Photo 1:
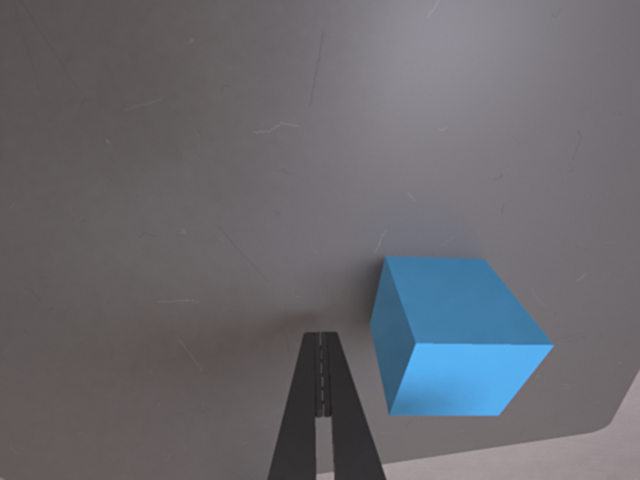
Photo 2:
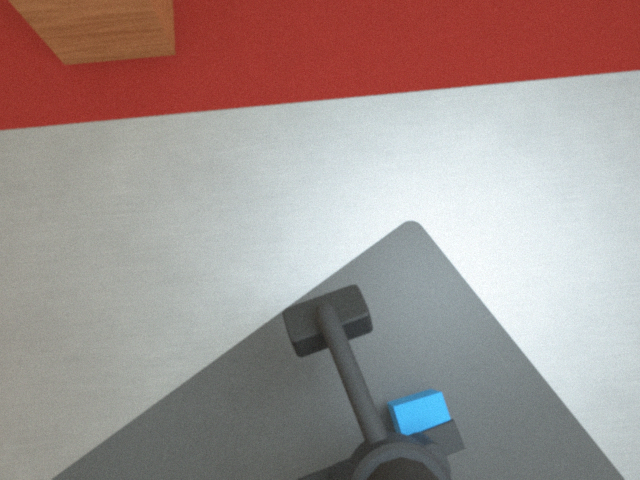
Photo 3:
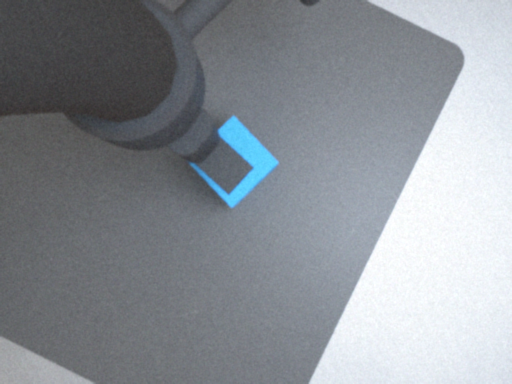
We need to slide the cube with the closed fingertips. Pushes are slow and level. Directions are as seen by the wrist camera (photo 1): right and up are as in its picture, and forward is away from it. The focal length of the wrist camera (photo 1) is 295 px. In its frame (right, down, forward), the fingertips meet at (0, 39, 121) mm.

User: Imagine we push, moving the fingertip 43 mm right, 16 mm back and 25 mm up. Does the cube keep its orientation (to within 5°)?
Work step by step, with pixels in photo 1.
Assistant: The push goes from (320, 334) to (442, 277).
In photo 1, it goes mostly right.
The center of mass is at (439, 332). Projected to the push's height, it's at (434, 321).
The push's line passes above the center of mass.
Pushing right, above the center of mass, turns it clockwise.
Answer: No

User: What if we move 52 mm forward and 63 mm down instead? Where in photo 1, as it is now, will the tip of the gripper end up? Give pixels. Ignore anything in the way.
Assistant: (320, 414)
